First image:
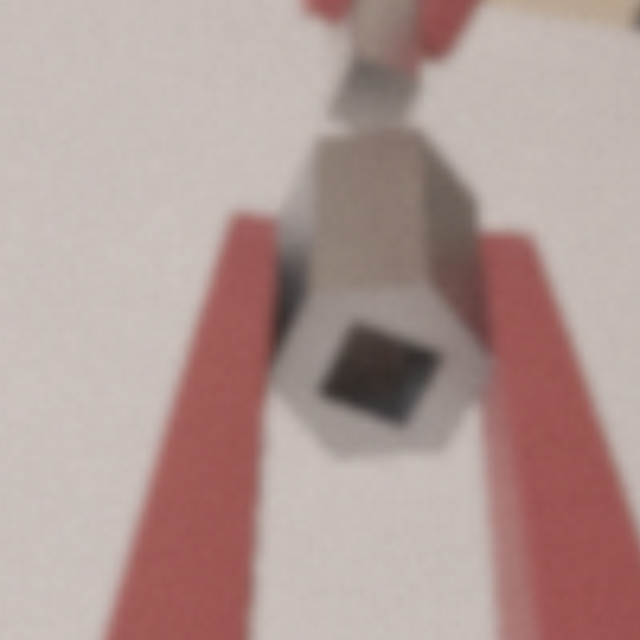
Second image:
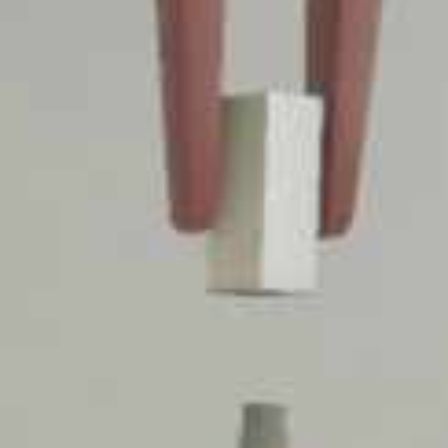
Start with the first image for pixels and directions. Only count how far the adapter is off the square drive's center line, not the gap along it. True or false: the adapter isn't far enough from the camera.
False
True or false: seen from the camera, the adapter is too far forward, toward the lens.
False
